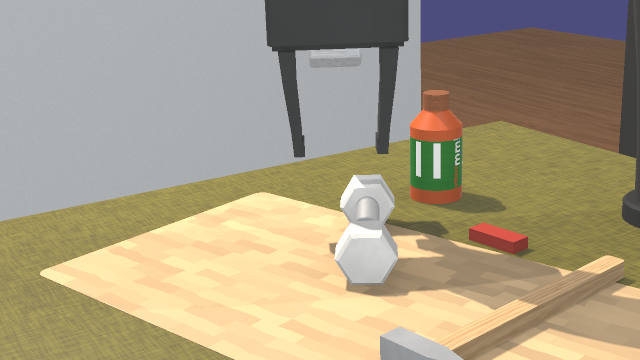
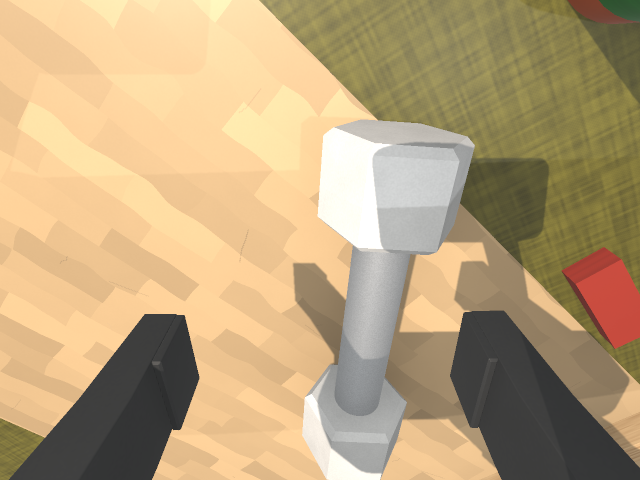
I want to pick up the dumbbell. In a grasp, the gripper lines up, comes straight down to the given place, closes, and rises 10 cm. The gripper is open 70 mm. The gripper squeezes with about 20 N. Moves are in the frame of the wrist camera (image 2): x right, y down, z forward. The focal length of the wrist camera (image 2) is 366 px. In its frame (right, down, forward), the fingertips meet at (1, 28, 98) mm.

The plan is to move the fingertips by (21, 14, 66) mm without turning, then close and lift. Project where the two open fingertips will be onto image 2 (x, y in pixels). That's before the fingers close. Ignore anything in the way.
(291, 335) and (448, 334)

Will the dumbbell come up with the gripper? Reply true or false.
false

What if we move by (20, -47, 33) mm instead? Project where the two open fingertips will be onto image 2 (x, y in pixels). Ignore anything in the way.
(281, 189) and (478, 187)

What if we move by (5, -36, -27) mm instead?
(171, 203) and (536, 199)

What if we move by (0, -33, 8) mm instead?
(203, 224) and (444, 221)

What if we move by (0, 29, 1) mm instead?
(193, 455) and (454, 453)
